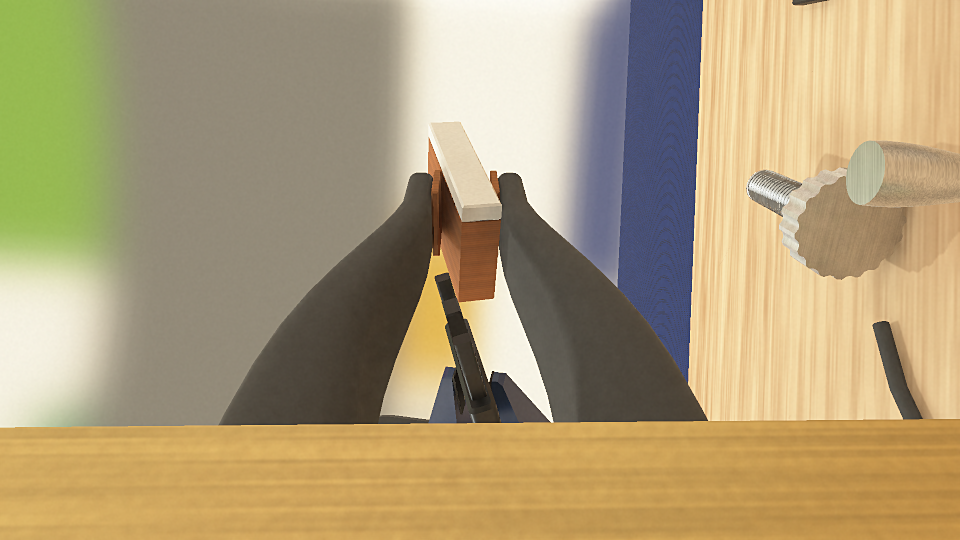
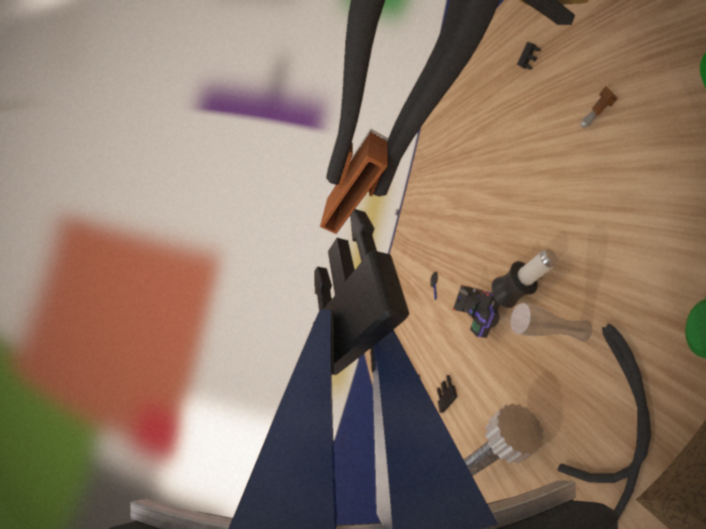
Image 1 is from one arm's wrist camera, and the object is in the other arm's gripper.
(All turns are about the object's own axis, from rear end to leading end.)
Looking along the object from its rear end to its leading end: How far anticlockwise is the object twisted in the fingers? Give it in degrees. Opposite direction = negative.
-26
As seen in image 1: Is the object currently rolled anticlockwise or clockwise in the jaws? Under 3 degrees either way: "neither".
Anticlockwise
